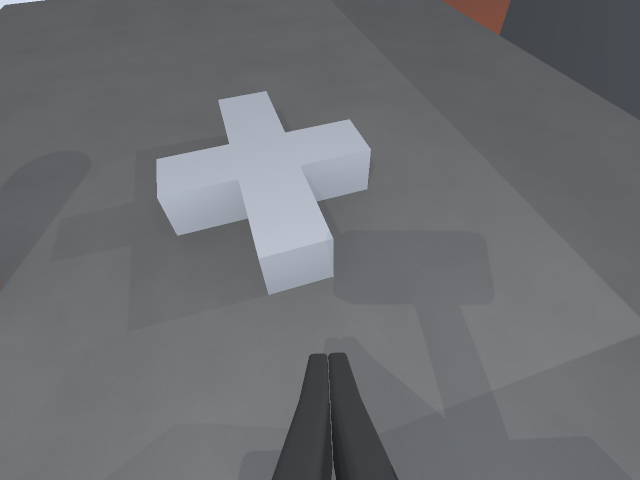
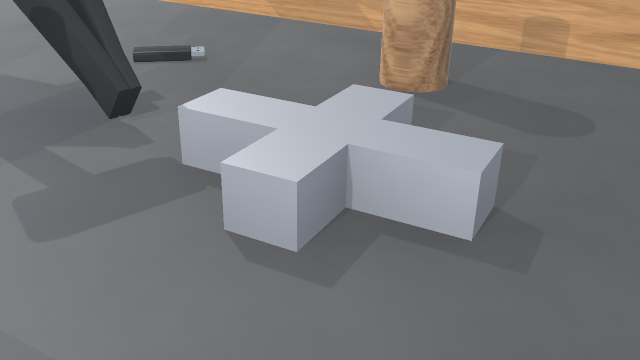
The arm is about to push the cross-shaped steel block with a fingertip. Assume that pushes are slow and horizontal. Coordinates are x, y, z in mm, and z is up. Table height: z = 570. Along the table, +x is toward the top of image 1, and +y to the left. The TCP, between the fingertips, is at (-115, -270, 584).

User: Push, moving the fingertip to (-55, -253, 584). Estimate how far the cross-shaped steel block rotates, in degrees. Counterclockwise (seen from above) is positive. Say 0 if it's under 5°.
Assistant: 0
